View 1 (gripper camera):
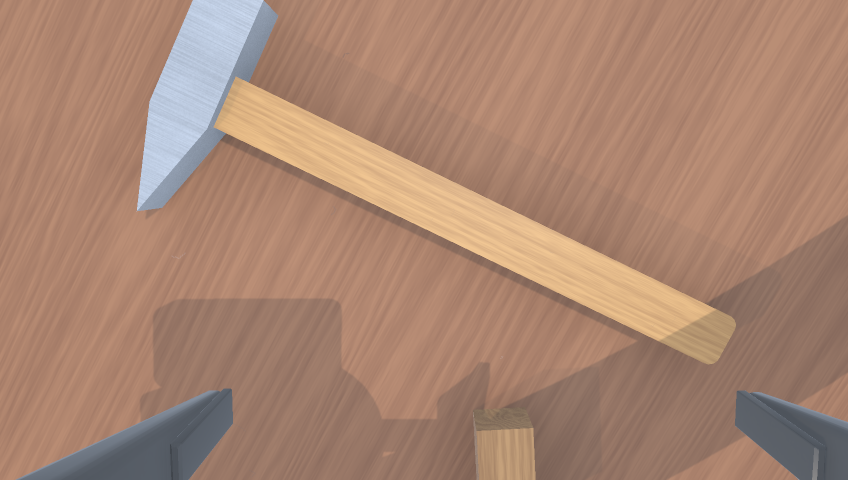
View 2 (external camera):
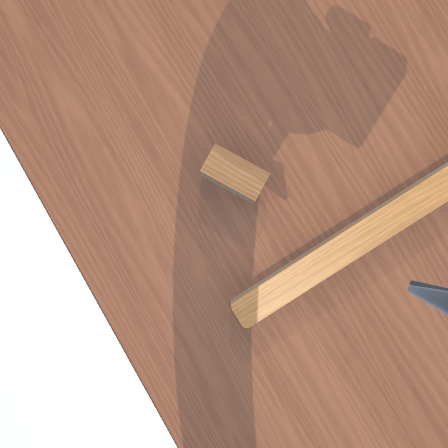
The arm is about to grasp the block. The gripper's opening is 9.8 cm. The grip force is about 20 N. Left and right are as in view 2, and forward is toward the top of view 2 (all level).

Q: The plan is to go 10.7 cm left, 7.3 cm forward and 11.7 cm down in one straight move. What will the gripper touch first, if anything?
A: Nothing
